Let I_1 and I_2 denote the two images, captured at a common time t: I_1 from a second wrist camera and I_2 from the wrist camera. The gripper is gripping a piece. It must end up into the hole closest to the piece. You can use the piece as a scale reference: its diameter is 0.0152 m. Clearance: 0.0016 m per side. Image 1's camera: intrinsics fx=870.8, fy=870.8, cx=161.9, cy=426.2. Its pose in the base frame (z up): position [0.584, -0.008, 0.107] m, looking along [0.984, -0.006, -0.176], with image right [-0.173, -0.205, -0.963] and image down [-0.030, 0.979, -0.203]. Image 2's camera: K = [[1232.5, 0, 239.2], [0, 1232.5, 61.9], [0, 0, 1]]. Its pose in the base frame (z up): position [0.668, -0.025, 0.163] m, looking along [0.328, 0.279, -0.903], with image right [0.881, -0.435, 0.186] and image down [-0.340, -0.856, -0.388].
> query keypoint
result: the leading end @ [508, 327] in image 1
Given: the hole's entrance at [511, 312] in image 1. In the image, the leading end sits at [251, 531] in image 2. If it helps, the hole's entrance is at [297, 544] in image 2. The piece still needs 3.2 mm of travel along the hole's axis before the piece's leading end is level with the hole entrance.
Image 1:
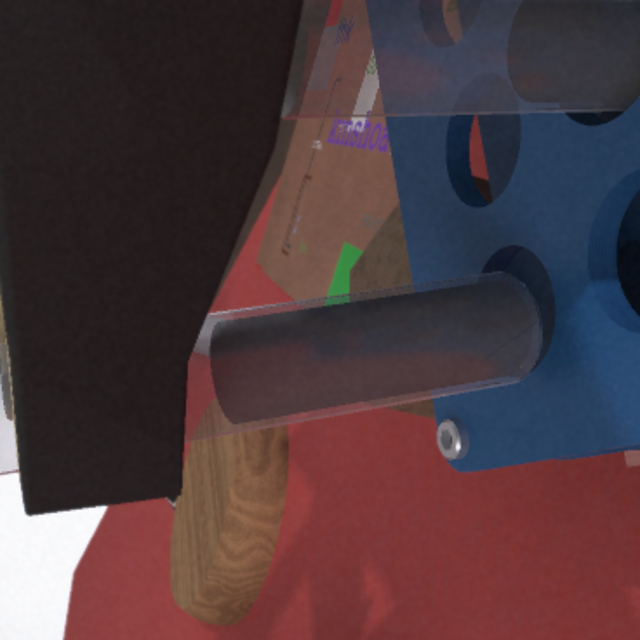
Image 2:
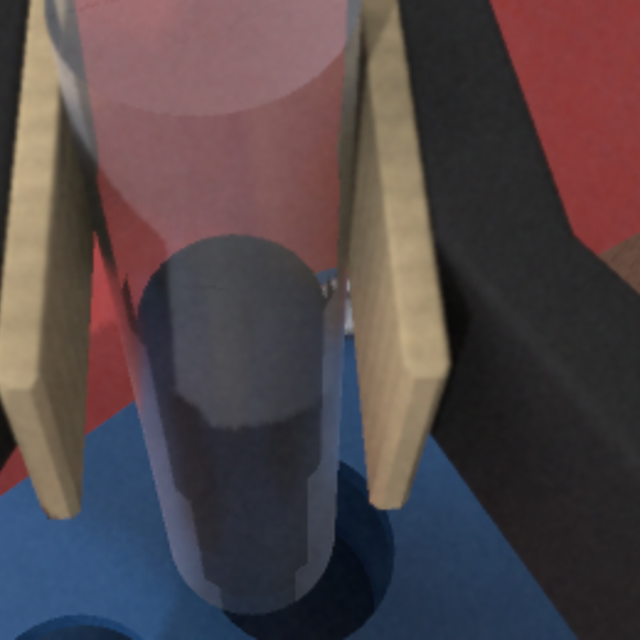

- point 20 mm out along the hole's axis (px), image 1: [380, 322]
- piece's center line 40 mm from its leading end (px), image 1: [229, 372]
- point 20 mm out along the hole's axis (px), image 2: [306, 471]
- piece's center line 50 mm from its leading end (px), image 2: [225, 238]
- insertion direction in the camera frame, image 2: [0.00, 0.61, 0.79]
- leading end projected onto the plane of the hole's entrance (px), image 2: [251, 541]
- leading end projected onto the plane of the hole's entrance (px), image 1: [529, 325]
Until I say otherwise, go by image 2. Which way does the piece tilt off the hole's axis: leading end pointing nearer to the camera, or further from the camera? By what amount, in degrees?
nearer, 3°
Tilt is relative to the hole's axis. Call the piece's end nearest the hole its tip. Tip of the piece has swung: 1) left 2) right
2
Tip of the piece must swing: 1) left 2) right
1
